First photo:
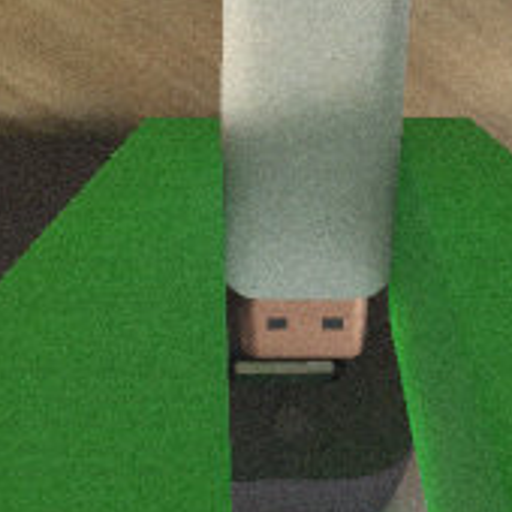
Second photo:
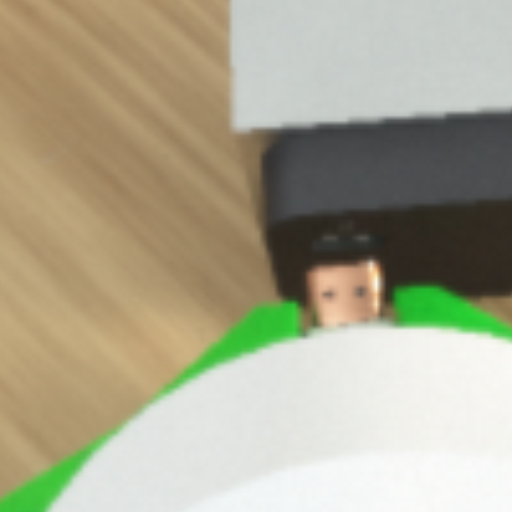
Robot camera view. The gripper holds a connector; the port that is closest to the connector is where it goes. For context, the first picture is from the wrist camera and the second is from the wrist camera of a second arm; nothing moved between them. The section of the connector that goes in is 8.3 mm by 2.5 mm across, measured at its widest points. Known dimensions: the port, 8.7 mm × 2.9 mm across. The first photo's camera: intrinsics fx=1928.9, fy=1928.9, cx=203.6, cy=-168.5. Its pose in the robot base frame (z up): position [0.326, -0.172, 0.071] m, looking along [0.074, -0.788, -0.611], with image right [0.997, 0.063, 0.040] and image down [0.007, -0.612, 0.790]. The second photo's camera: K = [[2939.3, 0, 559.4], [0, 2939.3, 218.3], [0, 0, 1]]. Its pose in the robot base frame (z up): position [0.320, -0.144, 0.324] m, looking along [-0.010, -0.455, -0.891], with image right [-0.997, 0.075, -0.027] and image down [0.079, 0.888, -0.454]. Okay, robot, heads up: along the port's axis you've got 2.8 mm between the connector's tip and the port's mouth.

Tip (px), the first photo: [302, 345]
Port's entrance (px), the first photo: [285, 363]
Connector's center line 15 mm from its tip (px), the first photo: [309, 177]
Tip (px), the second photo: [341, 265]
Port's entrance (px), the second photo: [348, 243]
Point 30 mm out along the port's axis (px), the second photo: [360, 483]
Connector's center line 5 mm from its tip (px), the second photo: [346, 308]
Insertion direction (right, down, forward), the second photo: [-0.07, -0.89, 0.45]
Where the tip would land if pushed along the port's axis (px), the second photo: [340, 243]
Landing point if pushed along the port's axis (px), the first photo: [298, 362]
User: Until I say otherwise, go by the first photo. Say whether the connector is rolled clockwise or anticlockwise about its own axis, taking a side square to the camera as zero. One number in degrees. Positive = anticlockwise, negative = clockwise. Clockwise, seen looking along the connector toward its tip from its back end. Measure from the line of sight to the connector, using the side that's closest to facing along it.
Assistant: +4
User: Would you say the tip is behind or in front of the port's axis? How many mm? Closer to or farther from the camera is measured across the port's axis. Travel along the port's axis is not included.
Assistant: 0.3 mm behind
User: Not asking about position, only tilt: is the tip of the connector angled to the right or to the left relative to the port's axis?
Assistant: Right
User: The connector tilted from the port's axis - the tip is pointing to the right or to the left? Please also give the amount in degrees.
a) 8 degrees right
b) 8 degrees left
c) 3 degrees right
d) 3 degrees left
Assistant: a
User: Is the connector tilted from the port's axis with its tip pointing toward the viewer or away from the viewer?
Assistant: Toward
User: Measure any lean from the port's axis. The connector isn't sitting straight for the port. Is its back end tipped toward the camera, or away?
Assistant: Away
